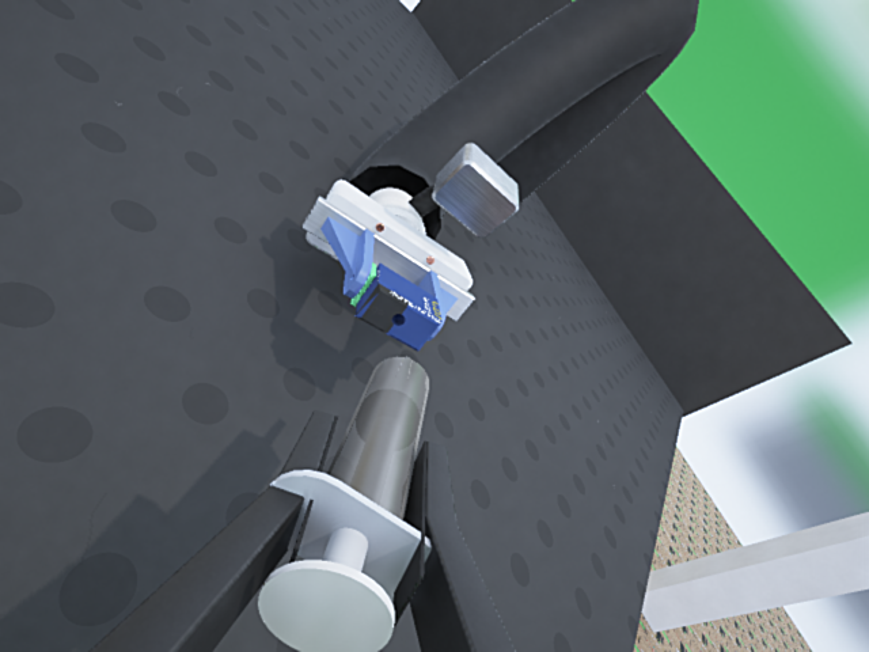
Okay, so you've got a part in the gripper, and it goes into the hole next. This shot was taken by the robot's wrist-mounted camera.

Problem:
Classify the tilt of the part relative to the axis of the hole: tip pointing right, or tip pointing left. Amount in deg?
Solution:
right, 10 degrees
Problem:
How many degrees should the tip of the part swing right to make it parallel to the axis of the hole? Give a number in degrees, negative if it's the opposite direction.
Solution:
-10
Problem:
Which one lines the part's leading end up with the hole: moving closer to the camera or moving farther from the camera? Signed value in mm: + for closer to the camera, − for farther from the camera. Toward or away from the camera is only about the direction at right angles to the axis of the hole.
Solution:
2
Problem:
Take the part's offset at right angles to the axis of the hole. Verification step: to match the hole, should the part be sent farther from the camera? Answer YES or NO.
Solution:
NO
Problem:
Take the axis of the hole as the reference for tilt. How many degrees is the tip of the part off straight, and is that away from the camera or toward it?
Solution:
6°, away from the camera
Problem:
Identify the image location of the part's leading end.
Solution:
(407, 361)
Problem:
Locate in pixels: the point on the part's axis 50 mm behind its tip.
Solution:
(378, 450)
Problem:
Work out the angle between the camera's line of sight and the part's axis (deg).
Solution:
29 degrees
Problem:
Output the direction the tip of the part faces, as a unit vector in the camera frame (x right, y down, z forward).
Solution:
[0.10, -0.39, 0.91]
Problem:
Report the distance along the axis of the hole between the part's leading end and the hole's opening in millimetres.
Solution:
29 mm
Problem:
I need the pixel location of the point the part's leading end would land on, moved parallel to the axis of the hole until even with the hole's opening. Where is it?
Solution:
(404, 323)
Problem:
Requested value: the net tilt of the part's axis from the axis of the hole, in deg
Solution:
12 degrees
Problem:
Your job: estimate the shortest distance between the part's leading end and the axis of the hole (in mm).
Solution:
3 mm
